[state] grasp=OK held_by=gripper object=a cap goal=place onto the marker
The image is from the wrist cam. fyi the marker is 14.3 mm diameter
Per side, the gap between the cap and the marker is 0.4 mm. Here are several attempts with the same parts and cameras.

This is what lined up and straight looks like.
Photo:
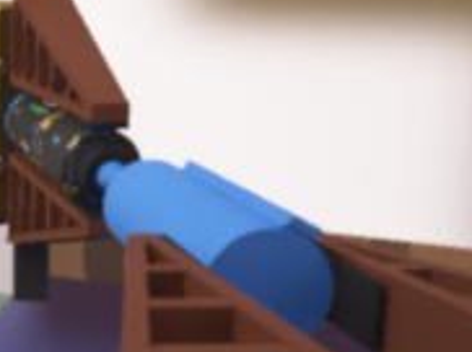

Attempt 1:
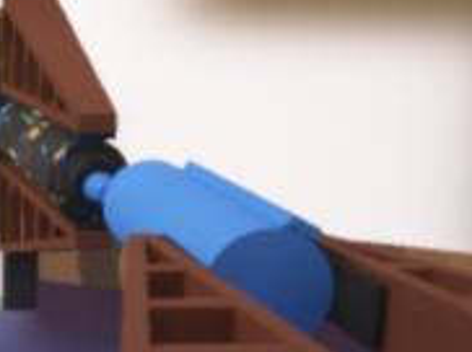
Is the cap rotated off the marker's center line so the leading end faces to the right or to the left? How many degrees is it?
0°
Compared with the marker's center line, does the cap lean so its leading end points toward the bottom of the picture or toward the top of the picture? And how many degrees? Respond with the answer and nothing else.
0°
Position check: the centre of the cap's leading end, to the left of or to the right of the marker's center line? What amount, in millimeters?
Right, 4 mm
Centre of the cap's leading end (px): (149, 204)
